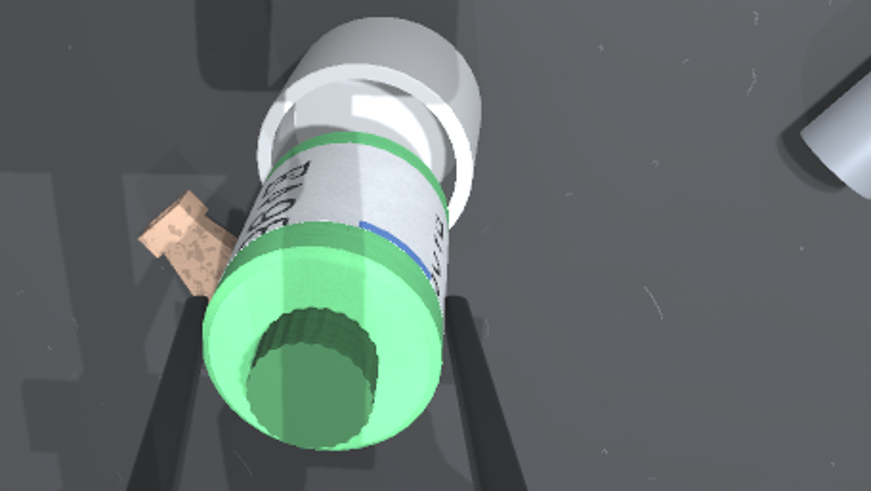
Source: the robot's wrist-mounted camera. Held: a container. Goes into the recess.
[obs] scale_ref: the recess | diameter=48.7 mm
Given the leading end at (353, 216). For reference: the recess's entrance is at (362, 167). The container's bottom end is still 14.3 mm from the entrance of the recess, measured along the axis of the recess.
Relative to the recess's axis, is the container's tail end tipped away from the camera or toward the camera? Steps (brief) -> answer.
If it were straight, the container would be seen about 30° from end-on
It's seen about 28° from end-on
Its tail end leans 30 - 28 = 2° toward the camera, so its leading end points away from the camera
So: Toward

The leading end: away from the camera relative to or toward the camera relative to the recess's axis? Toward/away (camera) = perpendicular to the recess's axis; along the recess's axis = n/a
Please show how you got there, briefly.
Leading end at (353, 216), recess at (362, 167)
Gap along the axis ≈ 14.3 mm
Pushed straight in, it lands at (363, 190)
Its miss has a component of 21.5 px away from the camera
Scale that way ≈ 3.4 px/mm
Offset = 21.5 / 3.4 = 6.3 mm
So: Away

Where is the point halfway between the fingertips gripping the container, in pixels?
(326, 307)

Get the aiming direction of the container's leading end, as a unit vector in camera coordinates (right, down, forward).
[0.14, -0.40, 0.91]

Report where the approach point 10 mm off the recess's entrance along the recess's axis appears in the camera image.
(355, 184)

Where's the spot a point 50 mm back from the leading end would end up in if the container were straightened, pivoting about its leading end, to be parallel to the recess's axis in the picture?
(312, 332)
